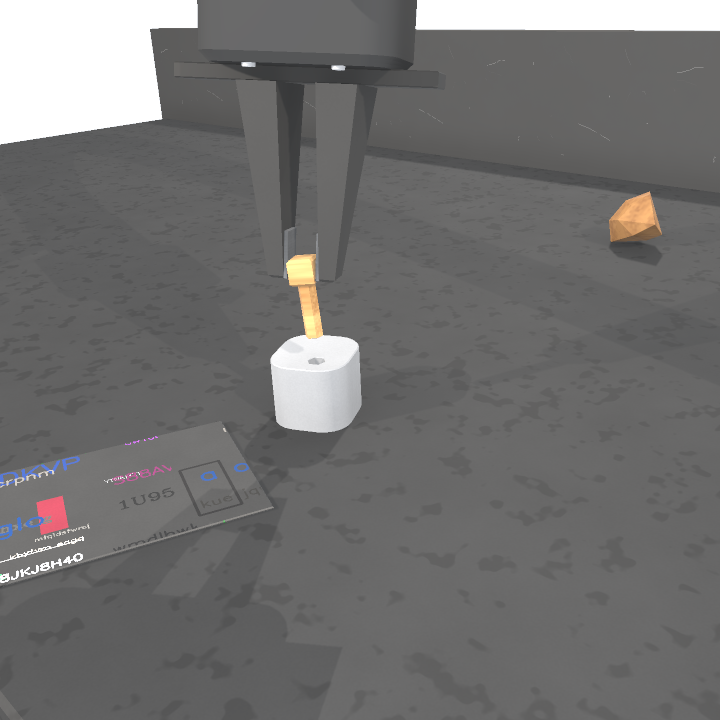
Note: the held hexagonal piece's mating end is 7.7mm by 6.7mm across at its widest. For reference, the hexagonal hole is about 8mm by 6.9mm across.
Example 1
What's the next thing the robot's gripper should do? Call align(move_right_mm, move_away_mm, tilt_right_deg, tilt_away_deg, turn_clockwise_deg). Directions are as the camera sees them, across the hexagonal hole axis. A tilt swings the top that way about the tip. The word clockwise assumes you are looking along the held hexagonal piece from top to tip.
align(0.0, 0.6, 5, -5, 4)
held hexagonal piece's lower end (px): (314, 336)
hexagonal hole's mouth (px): (316, 360)
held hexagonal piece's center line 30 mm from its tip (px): (303, 268)
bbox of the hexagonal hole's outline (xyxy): [307, 357, 324, 364]
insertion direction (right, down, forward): [0.04, 0.91, 0.41]
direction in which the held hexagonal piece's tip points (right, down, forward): [0.13, 0.93, 0.33]
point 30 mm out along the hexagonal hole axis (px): (311, 295)
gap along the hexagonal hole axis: 11.9 mm
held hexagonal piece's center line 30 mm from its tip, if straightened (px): (309, 269)
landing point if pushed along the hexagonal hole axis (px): (316, 361)
